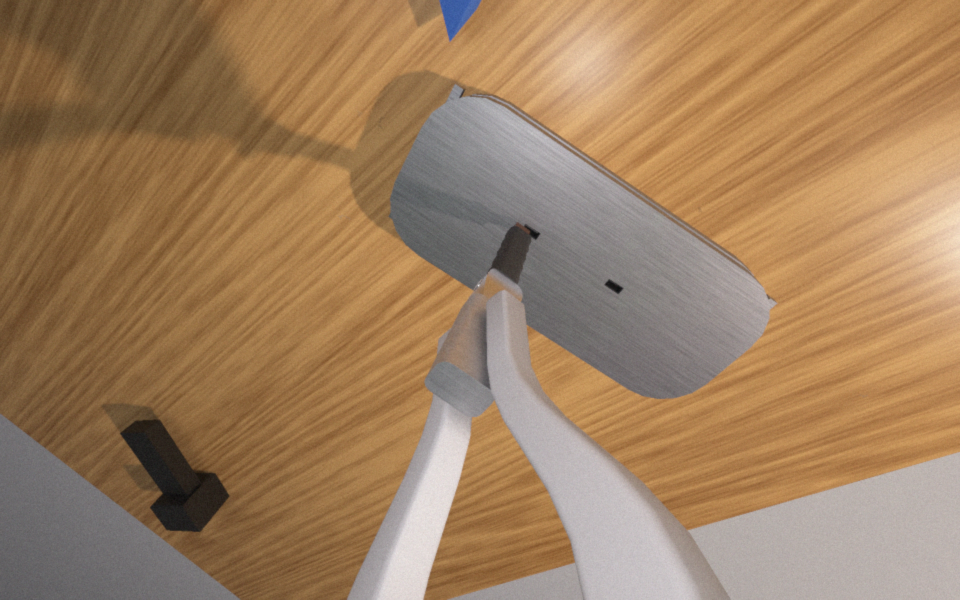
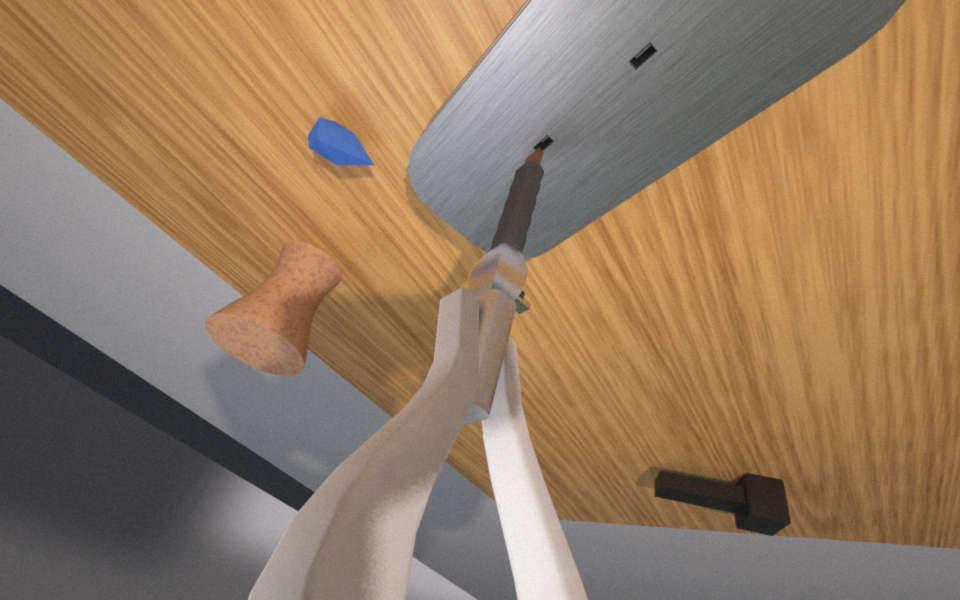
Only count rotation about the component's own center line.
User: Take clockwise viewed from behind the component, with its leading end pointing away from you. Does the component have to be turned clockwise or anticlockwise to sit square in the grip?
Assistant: Clockwise
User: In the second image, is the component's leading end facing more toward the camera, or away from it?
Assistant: Away
